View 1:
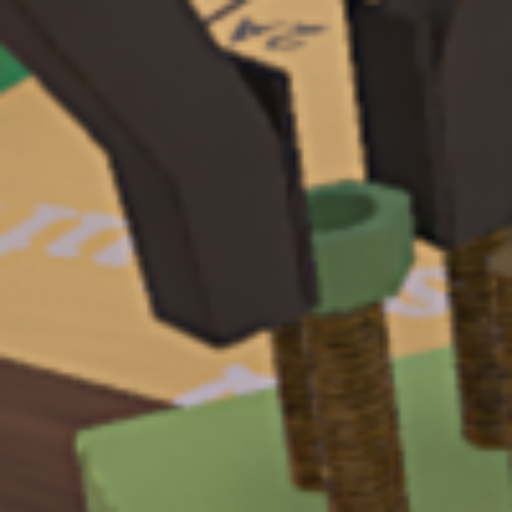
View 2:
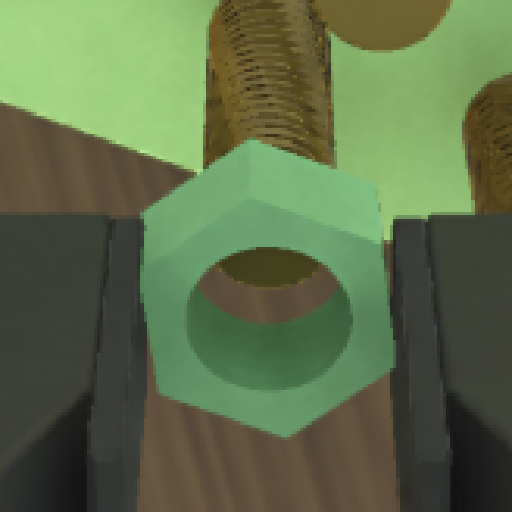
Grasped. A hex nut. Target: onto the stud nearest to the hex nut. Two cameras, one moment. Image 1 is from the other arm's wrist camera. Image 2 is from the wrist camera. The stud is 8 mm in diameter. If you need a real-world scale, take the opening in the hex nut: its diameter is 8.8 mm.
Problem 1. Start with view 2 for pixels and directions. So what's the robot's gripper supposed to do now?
It's lined up and straight, so slide it straight on.
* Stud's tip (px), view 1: (341, 302)
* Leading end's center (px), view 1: (338, 280)
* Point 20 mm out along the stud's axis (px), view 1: (314, 97)
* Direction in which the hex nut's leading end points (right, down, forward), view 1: [0.07, 0.89, 0.46]
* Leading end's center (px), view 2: (268, 254)
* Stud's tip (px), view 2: (269, 231)
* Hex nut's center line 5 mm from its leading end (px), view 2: (268, 301)
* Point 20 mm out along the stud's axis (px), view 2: (269, 436)
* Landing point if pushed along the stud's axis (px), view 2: (268, 233)
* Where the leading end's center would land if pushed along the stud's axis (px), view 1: (341, 303)
